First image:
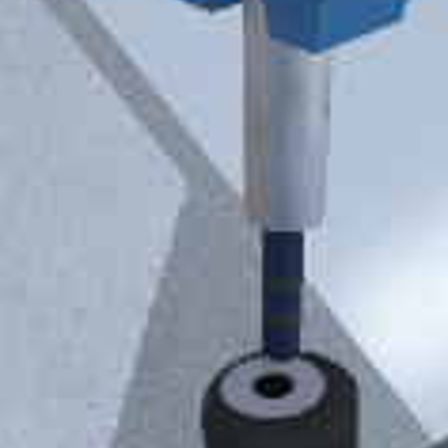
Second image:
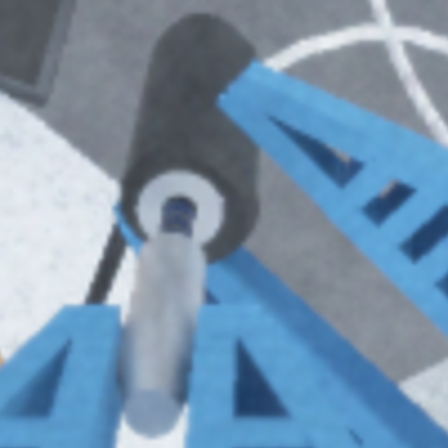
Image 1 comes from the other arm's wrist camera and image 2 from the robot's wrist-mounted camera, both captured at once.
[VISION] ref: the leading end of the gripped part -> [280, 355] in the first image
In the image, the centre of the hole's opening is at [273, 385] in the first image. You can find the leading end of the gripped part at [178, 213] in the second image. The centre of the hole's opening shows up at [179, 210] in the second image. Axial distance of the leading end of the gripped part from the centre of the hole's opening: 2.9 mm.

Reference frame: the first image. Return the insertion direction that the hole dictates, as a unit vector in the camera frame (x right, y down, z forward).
[-0.01, 0.78, 0.63]
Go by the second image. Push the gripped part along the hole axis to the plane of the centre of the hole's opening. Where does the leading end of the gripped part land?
[179, 202]
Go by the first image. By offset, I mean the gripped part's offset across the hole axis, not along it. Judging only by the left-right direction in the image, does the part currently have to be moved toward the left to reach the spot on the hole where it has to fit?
Yes
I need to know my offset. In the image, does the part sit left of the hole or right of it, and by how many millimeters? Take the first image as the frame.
Right of it, 0.8 mm
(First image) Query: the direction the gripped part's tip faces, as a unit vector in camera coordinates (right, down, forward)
[-0.08, 0.80, 0.59]
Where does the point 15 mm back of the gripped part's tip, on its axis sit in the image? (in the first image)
[284, 202]
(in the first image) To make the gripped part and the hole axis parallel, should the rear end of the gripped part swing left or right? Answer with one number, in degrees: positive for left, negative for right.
4
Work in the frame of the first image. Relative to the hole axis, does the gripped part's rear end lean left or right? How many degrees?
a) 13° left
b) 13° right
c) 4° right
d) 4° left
c
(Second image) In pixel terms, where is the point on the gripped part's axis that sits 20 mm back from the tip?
[168, 289]
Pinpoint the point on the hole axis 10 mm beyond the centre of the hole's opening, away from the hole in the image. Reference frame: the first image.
[266, 292]
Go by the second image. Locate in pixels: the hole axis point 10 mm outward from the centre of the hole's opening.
[174, 252]
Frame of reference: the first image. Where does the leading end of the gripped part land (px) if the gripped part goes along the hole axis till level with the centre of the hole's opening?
[282, 381]
